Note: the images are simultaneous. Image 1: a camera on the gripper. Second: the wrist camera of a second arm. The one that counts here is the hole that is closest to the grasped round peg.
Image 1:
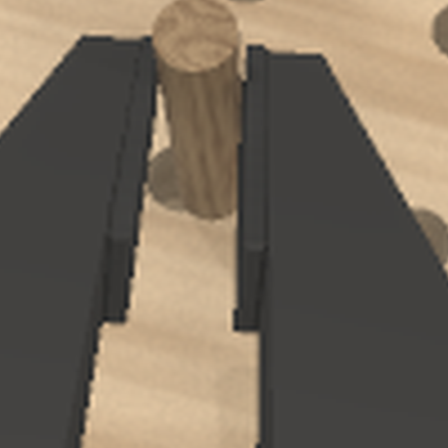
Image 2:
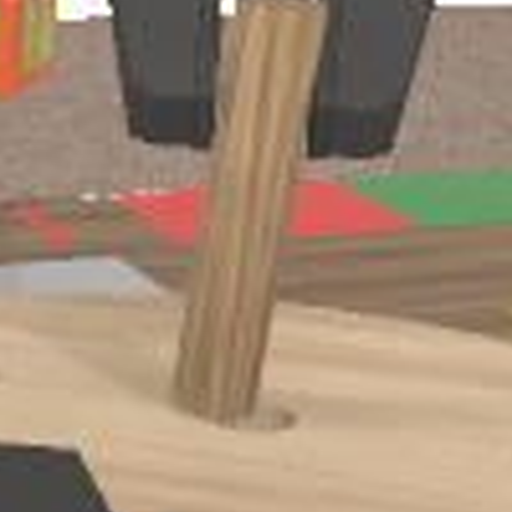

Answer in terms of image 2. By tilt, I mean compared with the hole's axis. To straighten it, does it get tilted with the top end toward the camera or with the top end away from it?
Top away
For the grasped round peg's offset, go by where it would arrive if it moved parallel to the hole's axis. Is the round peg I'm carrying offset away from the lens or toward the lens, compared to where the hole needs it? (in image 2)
It's offset away from the lens.
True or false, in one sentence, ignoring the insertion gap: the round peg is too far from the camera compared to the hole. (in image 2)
True, it is too far from the camera.
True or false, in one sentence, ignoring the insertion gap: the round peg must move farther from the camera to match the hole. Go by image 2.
False, it must not move farther from the camera.
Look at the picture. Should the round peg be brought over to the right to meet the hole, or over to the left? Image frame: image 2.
right
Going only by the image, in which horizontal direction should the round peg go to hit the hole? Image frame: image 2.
Rightward
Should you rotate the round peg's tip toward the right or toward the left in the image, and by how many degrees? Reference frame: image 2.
Toward the right, 5°
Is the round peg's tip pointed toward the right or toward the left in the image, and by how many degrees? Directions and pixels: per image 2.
Toward the left, 5°
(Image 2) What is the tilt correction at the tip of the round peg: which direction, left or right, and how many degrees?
Right, 5°
